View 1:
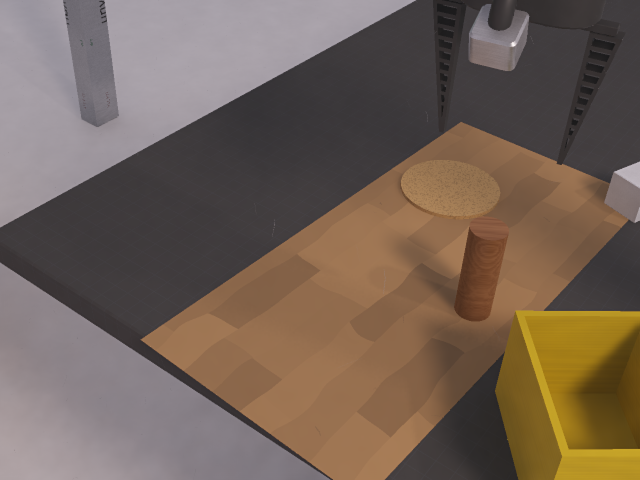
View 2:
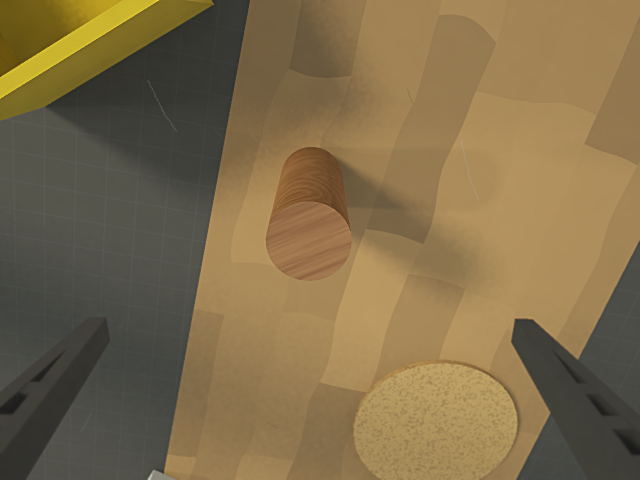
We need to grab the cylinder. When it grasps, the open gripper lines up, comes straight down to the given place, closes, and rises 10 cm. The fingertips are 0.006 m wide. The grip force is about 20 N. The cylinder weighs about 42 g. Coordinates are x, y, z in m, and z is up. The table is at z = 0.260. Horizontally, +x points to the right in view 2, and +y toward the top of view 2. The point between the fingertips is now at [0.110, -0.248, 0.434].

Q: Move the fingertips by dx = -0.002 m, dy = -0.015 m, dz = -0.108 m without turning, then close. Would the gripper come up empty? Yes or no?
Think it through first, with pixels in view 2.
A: Open fingertips: [204, 218] and [413, 219]
Their height above the table: 0.066 m
Way in: clear.
The fingers overlap it by 0.023 m from their tips.
Width at the pads: 0.031 m
Once gripped, the pads press on it head-on.
Weight: about 42 g
Center of mass: [310, 204], 0.001 m horizontally from the middle of where it's gripped
The pads can hold that.
Answer: No

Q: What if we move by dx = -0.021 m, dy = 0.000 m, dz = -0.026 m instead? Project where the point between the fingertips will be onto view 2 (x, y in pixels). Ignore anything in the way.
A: [229, 274]

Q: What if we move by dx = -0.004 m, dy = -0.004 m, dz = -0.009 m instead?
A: [295, 321]
